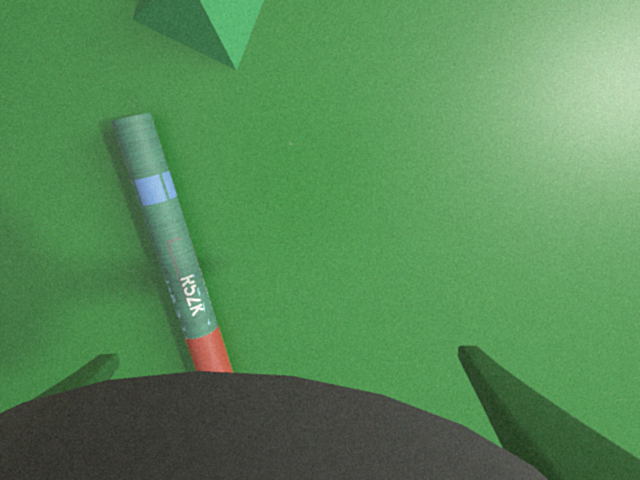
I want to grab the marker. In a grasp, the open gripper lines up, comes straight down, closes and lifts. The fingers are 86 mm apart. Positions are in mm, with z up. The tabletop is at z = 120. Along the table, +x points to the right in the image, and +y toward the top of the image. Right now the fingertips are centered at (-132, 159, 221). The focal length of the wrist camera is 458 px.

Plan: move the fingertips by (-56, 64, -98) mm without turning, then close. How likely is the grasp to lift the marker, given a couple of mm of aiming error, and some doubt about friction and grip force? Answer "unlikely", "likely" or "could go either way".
unlikely

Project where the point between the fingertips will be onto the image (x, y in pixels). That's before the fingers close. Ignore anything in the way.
(167, 97)

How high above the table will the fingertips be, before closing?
3 mm

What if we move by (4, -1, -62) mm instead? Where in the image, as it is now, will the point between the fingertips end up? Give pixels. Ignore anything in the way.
(308, 271)

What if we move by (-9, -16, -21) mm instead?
(265, 364)

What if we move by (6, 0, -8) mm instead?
(313, 339)

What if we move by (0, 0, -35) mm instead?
(293, 298)
